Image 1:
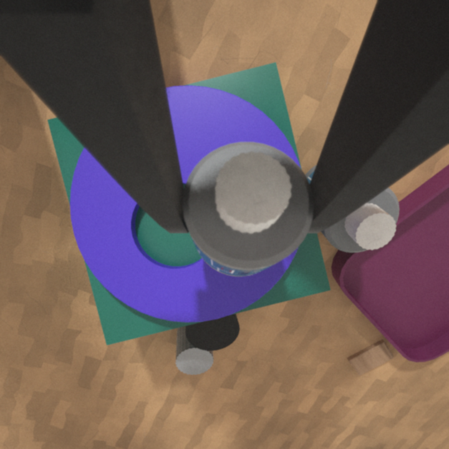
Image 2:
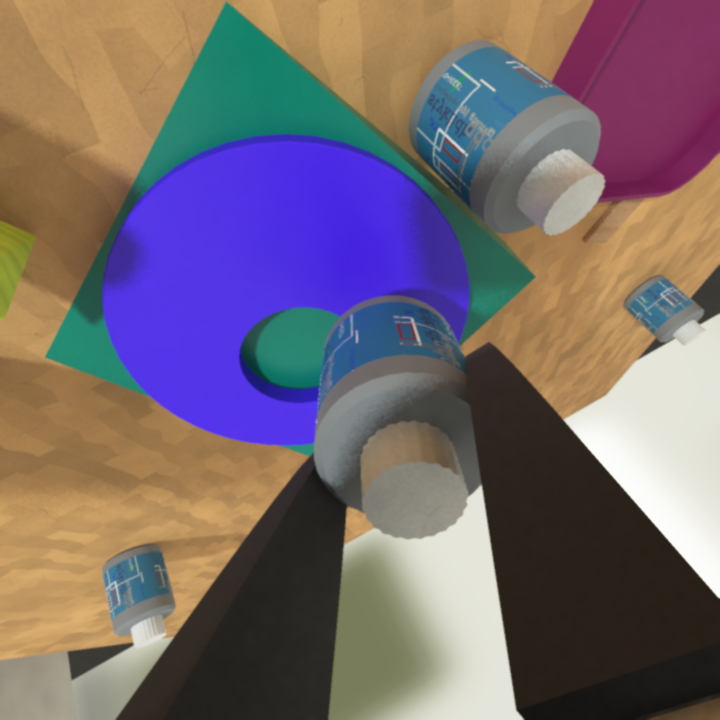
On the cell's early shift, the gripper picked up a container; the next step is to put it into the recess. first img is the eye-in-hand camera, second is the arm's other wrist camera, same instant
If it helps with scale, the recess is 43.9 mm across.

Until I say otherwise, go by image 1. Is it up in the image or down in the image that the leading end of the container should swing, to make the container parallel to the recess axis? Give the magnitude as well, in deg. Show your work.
Leading end at (238, 230)
50 mm back along its center line: (250, 197)
If it were straight, that would be at (246, 240)
The difference has a component of 43.0 px up in the image
At about 3.56 px/mm, that's 43.0 / 3.56 = 12.1 mm
Its rear end leans asin(12.1 / 50) = 14° that way, so its leading end points down in the image
Final answer: Up, 14°
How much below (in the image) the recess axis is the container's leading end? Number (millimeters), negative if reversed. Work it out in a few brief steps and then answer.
Leading end at (238, 230), recess at (174, 225)
Gap along the axis ≈ 22.7 mm
Pushed straight in, it lands at (236, 228)
Its miss has a component of 3.2 px down in the image
Scale that way ≈ 1.99 px/mm
Offset = 3.2 / 1.99 = 1.6 mm
Final answer: 1.6
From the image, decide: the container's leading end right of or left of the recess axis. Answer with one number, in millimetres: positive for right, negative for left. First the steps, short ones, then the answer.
Leading end at (238, 230), recess at (174, 225)
Gap along the axis ≈ 22.7 mm
Pushed straight in, it lands at (236, 228)
Its miss has a component of 62.0 px right
Scale that way ≈ 1.99 px/mm
Offset = 62.0 / 1.99 = 31.2 mm
Final answer: 31.2
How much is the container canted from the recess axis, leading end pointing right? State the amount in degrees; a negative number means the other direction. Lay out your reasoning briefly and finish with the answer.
Leading end at (238, 230)
50 mm back along its center line: (250, 197)
If it were straight, that would be at (246, 240)
The difference has a component of 4.4 px right
At about 3.56 px/mm, that's 4.4 / 3.56 = 1.2 mm
Its rear end leans asin(1.2 / 50) = 1° that way, so its leading end points left
Final answer: -1
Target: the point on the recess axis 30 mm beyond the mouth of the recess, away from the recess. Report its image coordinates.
(163, 228)
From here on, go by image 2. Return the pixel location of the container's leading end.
(389, 355)
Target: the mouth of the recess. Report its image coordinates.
(302, 359)
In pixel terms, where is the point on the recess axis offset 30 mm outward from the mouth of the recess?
(307, 421)
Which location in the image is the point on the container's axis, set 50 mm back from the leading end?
(409, 470)
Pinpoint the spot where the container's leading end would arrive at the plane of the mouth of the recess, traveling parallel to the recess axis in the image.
(375, 312)
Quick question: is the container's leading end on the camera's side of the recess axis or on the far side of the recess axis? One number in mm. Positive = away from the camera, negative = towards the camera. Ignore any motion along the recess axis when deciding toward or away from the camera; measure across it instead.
-14.0
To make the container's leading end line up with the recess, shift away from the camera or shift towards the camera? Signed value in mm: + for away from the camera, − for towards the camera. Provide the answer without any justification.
14.0
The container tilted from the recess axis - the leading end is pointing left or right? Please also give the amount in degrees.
Right, 6°
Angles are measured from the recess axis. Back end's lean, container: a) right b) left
b
